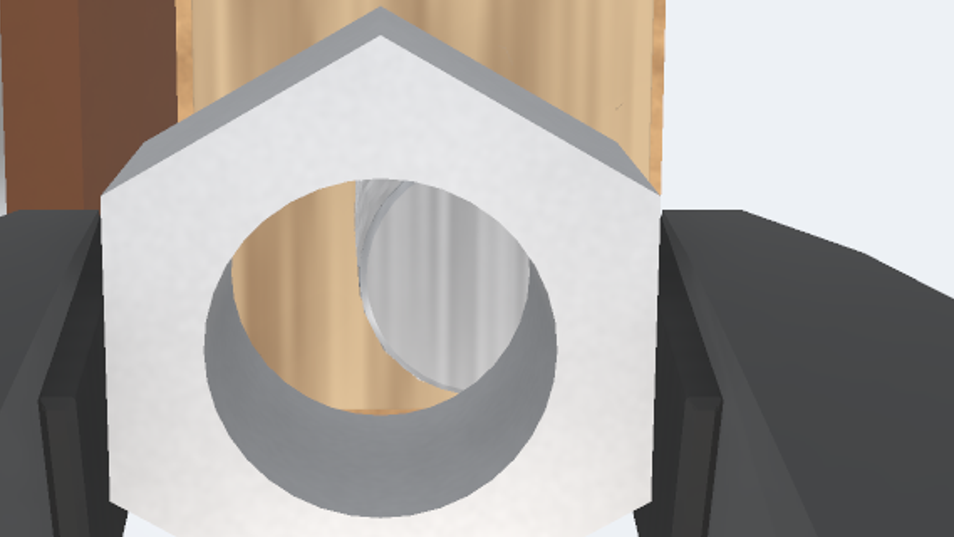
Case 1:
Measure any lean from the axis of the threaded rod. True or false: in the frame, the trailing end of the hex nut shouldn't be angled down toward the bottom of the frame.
True
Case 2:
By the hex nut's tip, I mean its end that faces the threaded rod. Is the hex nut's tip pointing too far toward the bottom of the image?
No
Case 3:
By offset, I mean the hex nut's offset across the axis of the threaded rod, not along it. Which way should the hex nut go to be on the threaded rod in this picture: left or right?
right
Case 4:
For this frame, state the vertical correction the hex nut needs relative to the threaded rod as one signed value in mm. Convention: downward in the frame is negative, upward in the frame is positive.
-3.0 mm
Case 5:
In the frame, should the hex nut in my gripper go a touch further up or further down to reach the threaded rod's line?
down
